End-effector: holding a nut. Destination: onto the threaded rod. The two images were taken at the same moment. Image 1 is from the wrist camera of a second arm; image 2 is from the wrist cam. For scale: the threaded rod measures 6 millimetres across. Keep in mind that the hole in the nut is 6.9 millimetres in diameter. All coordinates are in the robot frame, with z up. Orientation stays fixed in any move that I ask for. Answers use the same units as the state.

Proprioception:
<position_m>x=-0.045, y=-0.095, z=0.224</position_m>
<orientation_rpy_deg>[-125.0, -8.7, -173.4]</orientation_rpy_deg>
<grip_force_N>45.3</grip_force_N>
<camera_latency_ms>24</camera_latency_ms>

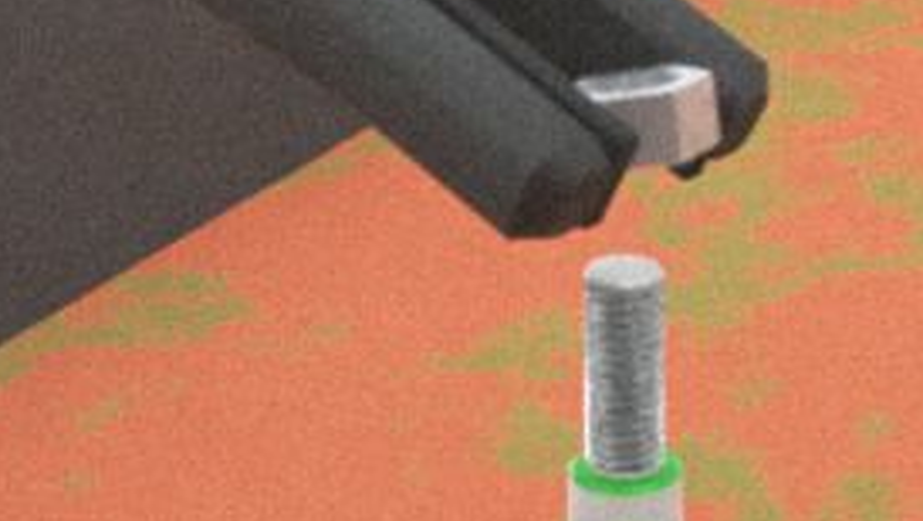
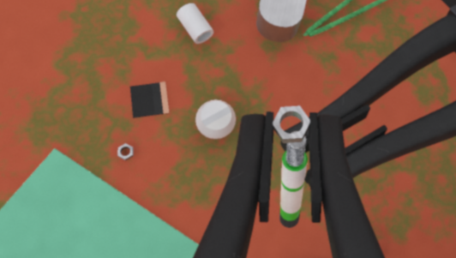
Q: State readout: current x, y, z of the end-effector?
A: x=-0.045, y=-0.095, z=0.224
